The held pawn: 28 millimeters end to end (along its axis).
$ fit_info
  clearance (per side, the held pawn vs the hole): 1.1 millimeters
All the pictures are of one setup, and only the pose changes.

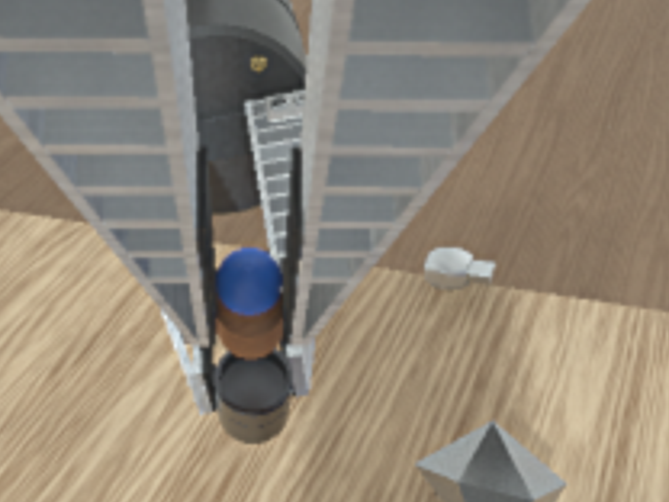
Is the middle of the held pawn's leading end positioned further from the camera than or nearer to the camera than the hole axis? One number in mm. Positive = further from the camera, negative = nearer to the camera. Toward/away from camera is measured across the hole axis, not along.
2

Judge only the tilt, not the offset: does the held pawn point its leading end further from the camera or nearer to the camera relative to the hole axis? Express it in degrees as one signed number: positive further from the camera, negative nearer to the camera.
1
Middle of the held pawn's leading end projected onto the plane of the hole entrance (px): (250, 370)
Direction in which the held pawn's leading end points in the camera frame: [-0.03, 0.32, 0.95]

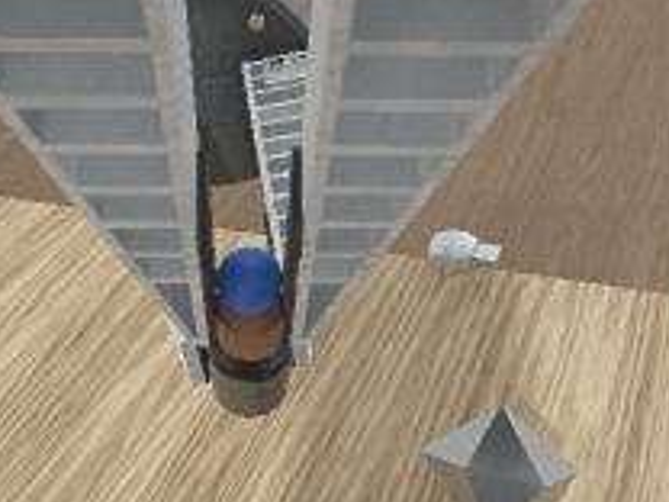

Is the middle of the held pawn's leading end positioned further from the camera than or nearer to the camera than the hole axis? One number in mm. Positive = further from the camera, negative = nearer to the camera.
0

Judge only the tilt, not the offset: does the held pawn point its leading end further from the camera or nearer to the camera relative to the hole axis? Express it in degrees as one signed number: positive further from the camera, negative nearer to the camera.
0
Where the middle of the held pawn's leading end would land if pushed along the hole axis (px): (250, 342)
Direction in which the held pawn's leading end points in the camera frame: [-0.03, 0.34, 0.94]

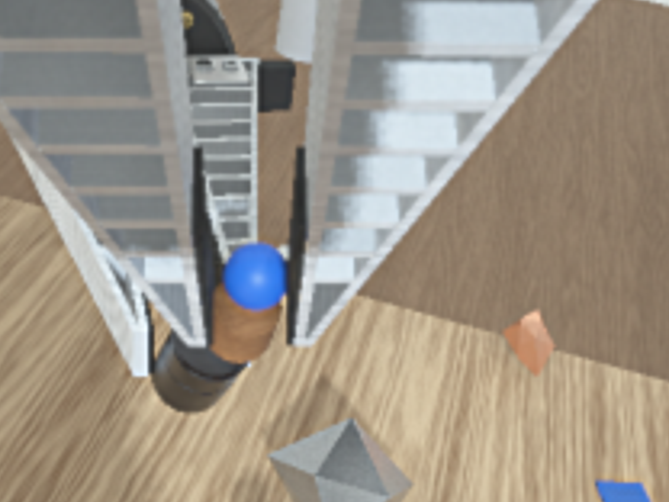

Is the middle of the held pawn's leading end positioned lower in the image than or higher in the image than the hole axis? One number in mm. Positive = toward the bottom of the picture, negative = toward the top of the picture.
3

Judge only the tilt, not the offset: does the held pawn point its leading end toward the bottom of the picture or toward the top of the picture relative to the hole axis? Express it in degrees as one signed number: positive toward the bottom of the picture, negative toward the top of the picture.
5
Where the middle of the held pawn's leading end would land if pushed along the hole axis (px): (224, 353)
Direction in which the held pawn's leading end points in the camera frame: [-0.19, 0.41, 0.89]

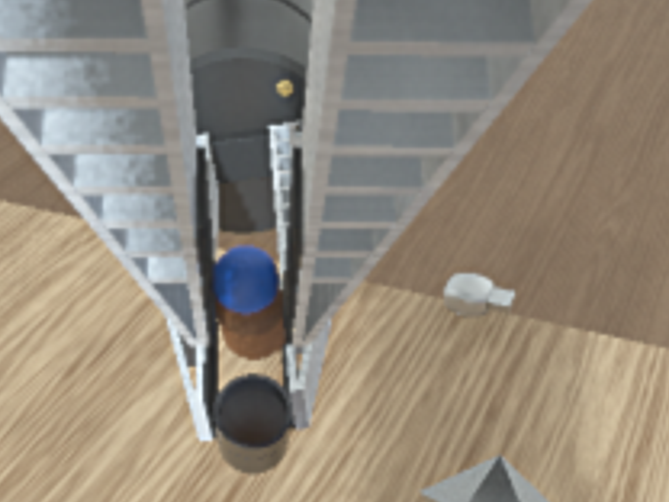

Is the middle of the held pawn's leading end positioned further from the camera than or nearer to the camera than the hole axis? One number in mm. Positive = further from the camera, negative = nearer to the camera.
8

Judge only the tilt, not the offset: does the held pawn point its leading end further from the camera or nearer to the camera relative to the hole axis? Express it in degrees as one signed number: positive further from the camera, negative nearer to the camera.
0
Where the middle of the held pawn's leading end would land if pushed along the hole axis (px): (254, 376)
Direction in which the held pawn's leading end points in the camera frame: [0.04, 0.35, 0.94]

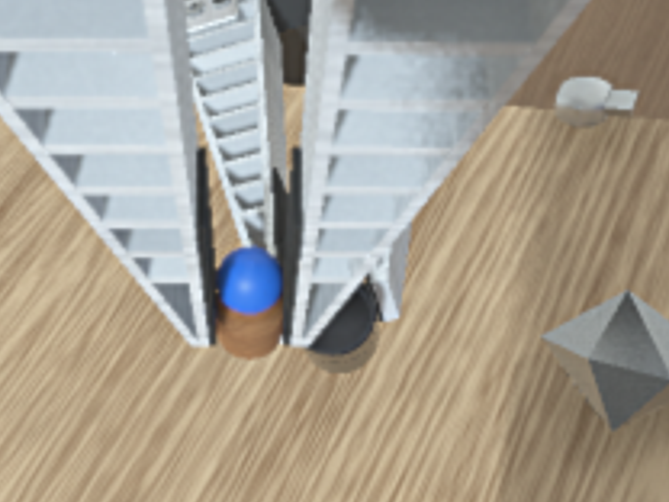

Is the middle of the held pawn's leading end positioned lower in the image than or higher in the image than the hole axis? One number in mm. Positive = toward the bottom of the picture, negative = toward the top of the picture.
4

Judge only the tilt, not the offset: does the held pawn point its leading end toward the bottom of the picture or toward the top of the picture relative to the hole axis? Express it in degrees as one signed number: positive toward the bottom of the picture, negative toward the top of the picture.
11
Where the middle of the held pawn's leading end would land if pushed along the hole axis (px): (253, 333)
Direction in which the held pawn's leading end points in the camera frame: [-0.03, 0.34, 0.94]

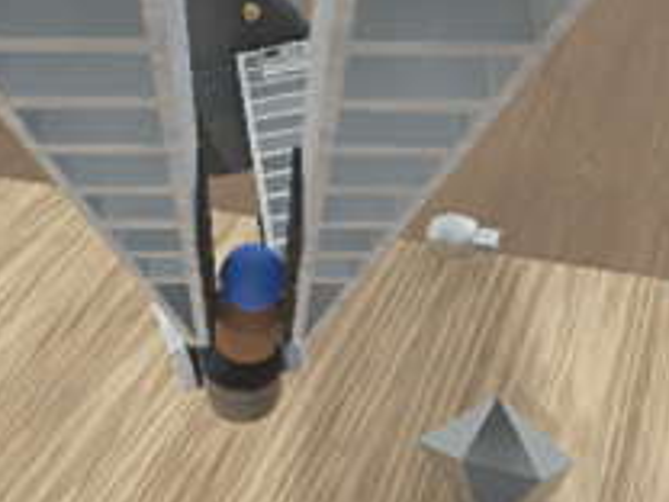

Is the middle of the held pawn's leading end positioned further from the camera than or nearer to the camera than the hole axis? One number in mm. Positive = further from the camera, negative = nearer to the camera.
2

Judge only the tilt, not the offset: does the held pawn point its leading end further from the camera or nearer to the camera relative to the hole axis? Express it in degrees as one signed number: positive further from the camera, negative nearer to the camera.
-6
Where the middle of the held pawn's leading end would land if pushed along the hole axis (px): (246, 343)
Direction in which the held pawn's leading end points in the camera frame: [-0.09, 0.41, 0.91]

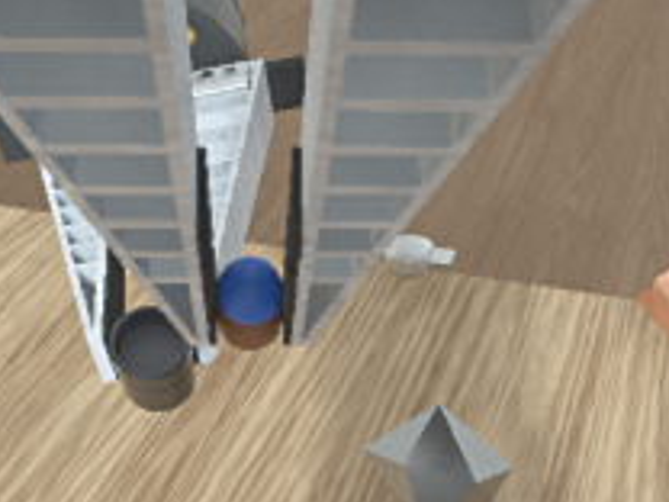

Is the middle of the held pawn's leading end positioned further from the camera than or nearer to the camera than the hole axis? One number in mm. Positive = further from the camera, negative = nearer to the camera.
-6

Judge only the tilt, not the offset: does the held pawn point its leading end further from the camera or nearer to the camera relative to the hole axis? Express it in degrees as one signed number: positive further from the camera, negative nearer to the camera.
11
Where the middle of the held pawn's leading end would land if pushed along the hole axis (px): (250, 354)
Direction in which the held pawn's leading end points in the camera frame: [-0.04, 0.16, 0.99]

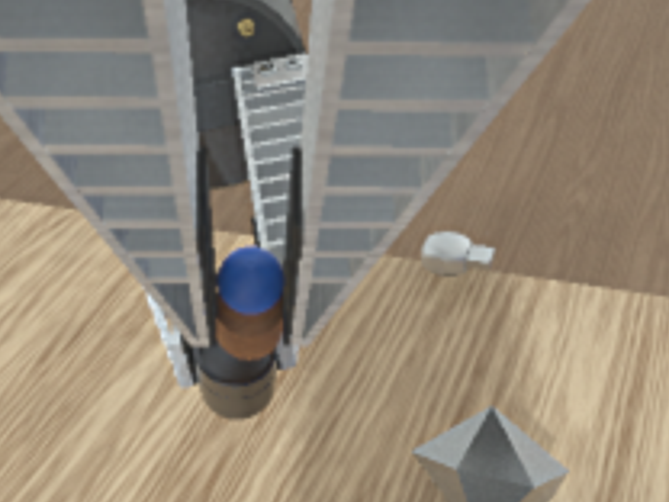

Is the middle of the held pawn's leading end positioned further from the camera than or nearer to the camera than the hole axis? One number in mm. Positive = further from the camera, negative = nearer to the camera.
0

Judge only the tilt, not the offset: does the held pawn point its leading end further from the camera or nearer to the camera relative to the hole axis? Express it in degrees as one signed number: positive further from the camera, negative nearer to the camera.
0
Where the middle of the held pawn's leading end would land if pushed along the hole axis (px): (249, 347)
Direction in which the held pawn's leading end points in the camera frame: [-0.05, 0.34, 0.94]
